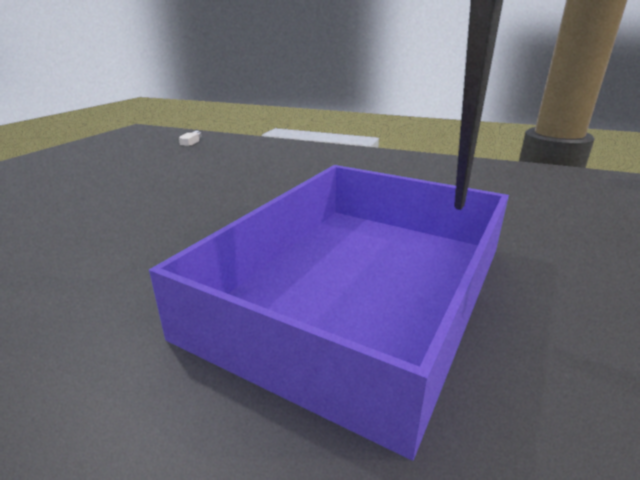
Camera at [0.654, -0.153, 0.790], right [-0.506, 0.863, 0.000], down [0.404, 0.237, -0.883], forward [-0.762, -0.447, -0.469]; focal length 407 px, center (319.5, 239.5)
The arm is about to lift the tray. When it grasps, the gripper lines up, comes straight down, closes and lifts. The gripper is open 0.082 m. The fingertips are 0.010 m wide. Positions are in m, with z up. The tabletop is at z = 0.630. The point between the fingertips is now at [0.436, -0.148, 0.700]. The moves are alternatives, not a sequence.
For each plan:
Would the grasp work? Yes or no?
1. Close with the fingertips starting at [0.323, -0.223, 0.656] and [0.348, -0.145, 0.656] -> No
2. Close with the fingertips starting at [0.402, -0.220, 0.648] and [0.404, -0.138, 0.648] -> Yes
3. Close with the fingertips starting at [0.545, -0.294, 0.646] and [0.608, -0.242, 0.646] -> No
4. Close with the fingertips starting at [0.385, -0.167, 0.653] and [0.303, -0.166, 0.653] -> No
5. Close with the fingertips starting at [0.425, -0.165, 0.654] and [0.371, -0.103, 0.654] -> No
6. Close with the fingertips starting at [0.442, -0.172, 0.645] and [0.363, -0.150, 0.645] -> No
